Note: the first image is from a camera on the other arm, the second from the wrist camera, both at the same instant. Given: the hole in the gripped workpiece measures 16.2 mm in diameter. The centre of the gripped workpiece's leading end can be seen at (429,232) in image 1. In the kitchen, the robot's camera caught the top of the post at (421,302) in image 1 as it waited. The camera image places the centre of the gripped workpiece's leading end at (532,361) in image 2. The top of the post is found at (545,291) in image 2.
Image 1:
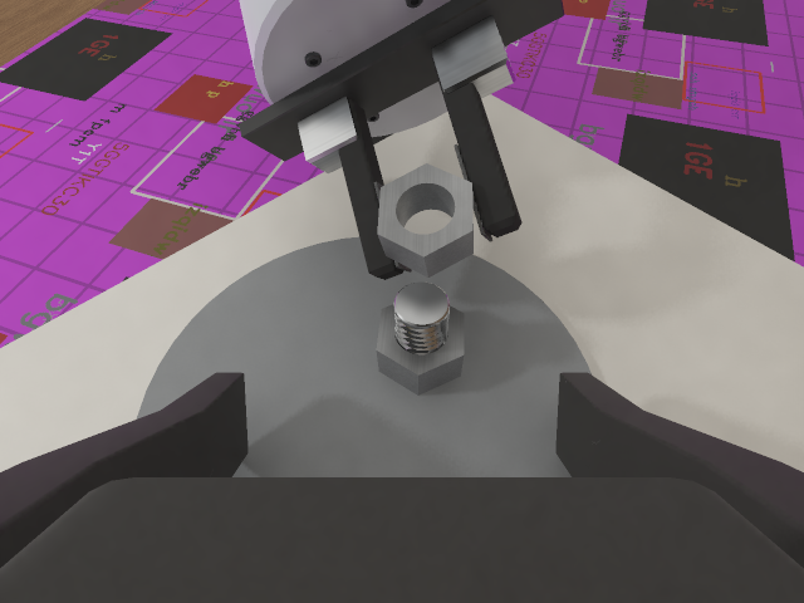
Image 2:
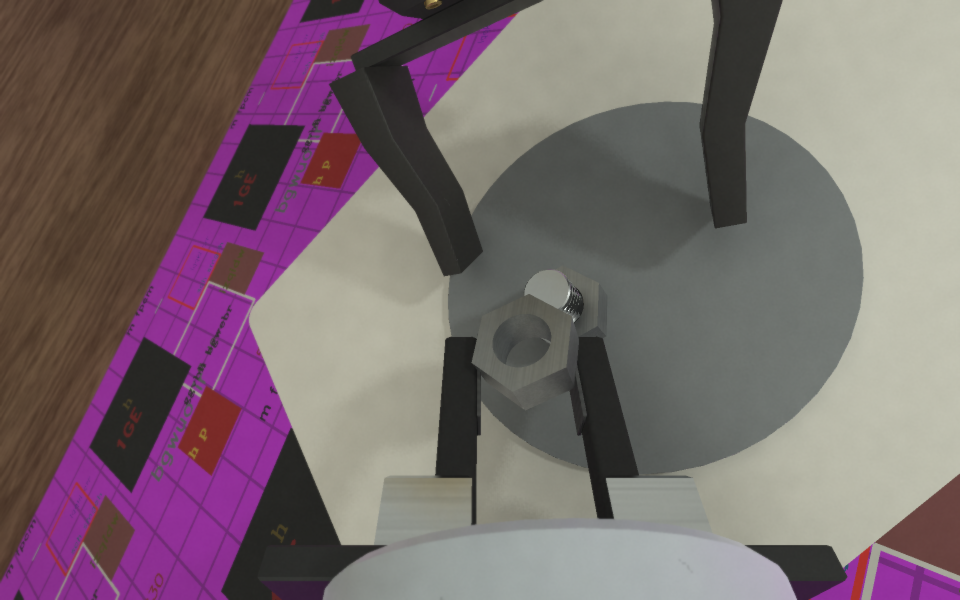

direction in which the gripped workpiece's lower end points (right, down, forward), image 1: [0.15, 0.37, 0.92]
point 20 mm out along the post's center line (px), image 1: (422,254)

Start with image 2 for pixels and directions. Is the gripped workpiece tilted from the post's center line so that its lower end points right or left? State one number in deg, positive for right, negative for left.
-8
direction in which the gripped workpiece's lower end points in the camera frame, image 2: [0.32, 0.54, 0.78]
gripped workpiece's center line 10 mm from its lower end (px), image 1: (426,215)
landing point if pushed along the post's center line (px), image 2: (537,364)
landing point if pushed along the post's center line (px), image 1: (429,241)
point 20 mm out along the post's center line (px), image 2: (521,267)
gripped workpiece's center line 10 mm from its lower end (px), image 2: (524,345)

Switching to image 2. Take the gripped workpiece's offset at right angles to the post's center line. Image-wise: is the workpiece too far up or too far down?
Too far down

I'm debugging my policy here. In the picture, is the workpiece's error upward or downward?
Downward

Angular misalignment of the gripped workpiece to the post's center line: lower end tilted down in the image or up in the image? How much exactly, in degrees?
down, 14°

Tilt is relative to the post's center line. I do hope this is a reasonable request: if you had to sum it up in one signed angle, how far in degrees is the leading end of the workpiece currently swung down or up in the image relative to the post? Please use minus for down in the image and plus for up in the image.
-14°

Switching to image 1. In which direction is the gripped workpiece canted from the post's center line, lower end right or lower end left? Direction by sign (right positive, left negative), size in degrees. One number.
6

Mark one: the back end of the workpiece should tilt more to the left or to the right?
right

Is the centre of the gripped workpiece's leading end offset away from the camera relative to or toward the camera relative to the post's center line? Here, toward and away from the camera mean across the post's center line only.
away

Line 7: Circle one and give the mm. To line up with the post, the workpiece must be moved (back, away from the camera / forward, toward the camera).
Forward, toward the camera, 22.9 mm
